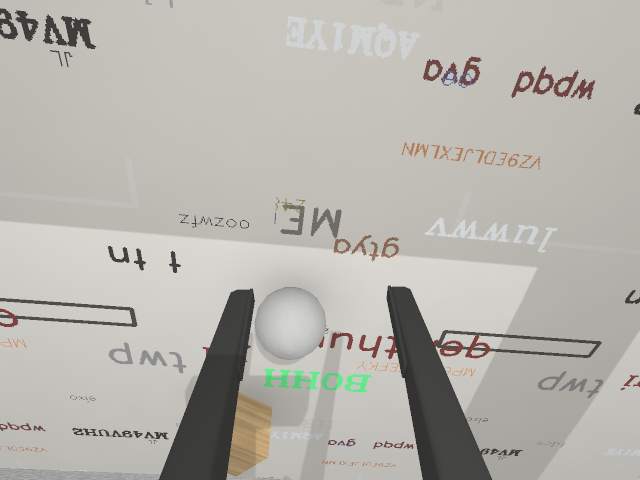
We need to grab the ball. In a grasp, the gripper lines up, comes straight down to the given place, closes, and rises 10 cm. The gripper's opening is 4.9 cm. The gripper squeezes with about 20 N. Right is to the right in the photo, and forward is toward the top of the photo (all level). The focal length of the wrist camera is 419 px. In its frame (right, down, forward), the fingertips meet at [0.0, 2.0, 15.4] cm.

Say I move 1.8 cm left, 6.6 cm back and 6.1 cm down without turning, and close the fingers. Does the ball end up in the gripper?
No

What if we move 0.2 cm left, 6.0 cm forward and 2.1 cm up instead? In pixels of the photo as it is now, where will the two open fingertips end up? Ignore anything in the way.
[210, 176] and [412, 172]

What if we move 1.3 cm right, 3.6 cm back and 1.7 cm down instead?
[293, 325] and [402, 323]

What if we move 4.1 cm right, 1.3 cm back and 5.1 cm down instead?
[352, 239] and [453, 237]
